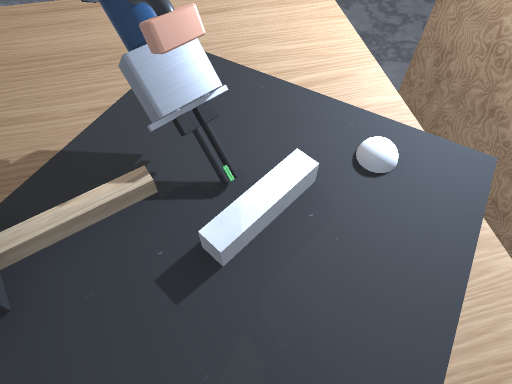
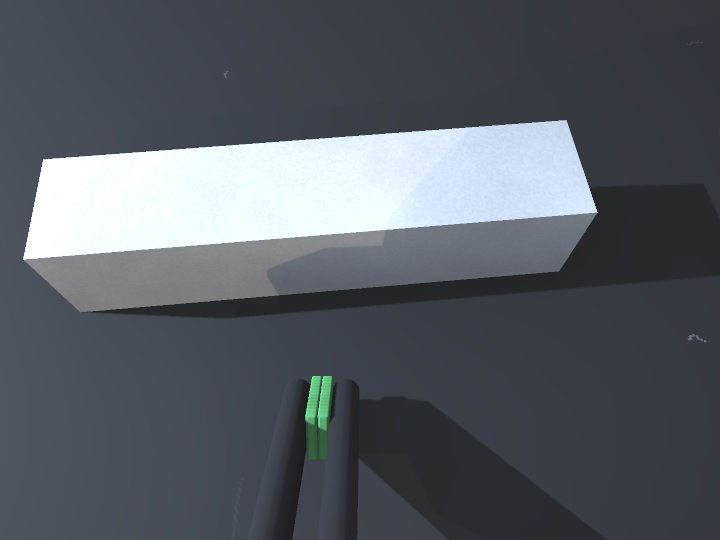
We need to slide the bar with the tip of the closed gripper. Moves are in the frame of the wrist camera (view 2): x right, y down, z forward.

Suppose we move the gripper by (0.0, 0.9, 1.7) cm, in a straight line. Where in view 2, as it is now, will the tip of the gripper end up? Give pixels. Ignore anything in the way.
(327, 415)

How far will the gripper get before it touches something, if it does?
About 0.4 cm
